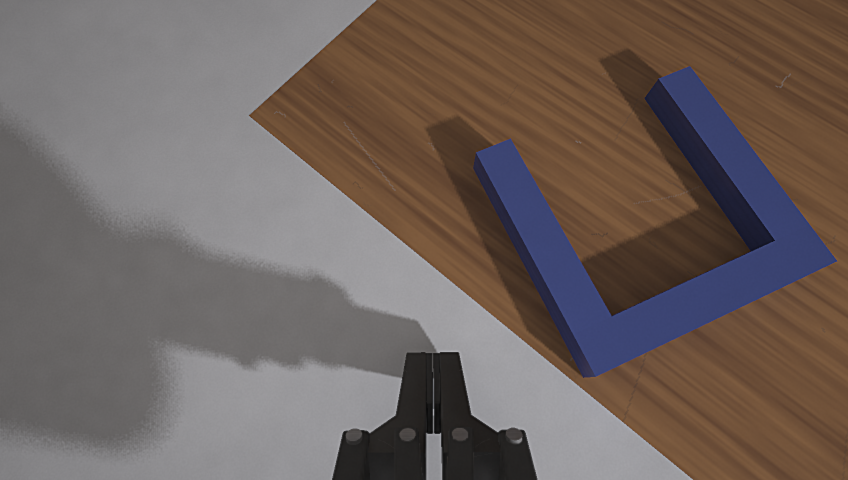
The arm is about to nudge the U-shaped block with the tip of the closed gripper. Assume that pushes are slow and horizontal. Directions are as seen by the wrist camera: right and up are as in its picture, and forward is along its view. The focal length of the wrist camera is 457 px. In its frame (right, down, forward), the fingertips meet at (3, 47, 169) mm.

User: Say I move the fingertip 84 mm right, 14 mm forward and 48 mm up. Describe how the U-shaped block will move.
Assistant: It slides along with almost no turn.
